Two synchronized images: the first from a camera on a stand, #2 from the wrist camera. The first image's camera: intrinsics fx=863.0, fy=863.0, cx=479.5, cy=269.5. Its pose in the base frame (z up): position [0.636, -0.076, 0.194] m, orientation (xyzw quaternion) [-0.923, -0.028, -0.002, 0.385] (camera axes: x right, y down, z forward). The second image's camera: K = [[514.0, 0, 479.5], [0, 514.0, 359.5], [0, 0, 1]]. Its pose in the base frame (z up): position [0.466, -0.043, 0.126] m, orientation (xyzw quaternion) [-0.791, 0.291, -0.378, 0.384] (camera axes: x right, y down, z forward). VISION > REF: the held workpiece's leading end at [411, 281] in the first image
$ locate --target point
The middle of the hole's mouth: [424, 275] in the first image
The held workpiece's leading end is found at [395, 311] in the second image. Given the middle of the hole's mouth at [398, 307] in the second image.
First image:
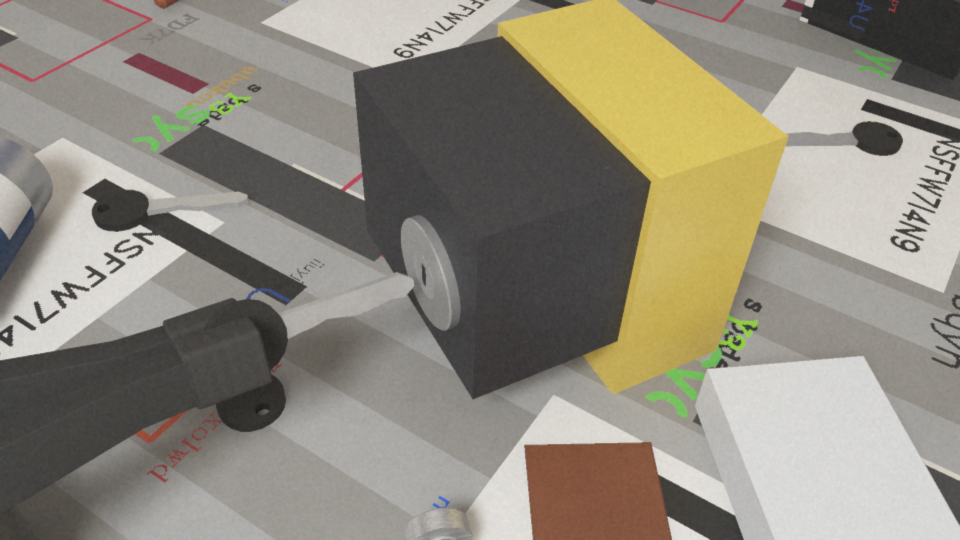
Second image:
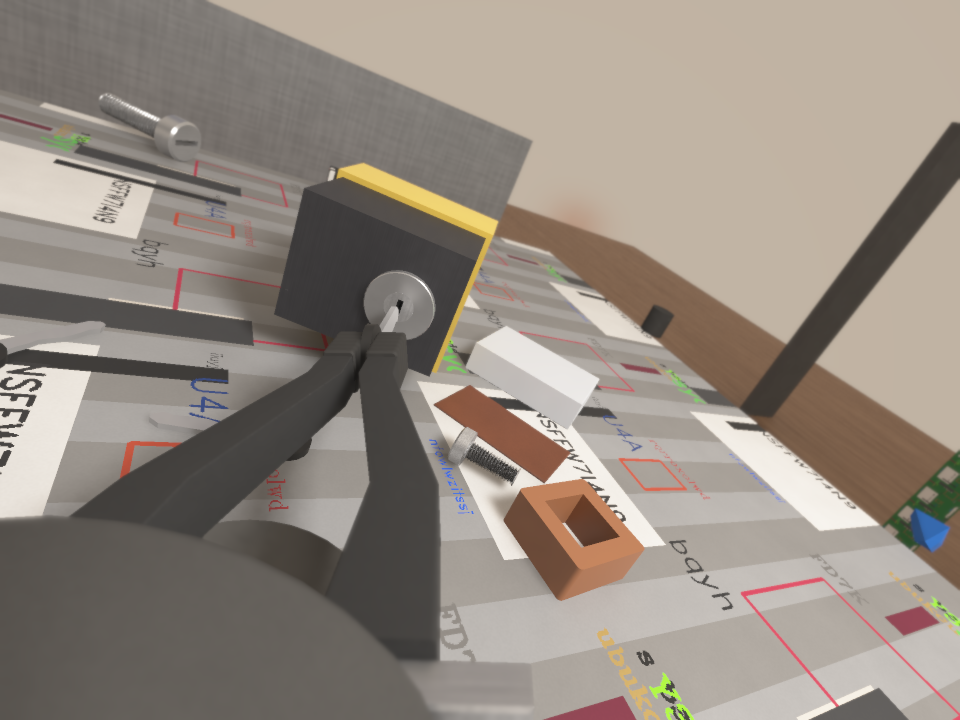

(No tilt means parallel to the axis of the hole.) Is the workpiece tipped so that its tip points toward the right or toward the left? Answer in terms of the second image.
Its tip points toward the left.
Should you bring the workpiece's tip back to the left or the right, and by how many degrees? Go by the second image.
The right, 4°
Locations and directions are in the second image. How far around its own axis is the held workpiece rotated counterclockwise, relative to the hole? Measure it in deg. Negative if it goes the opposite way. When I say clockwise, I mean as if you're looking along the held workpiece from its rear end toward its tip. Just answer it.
22
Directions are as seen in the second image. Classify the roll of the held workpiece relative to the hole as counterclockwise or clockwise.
Counterclockwise
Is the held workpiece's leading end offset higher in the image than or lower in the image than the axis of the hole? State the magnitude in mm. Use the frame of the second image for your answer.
Lower, 0.6 mm
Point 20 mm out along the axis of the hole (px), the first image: [346, 301]
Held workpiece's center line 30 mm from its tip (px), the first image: [294, 322]
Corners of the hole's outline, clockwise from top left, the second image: [398, 299], [403, 301], [398, 315], [393, 313]
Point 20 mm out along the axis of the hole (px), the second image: [385, 325]
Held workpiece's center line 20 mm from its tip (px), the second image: [385, 329]
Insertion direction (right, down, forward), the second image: [0.09, -0.42, 0.90]
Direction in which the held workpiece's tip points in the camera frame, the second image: [0.03, -0.40, 0.92]
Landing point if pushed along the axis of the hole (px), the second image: [397, 308]
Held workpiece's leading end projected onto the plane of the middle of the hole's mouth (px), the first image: [423, 277]
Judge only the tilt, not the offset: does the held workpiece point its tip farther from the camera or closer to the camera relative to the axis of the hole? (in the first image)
Farther
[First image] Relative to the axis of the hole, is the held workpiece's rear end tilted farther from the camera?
No
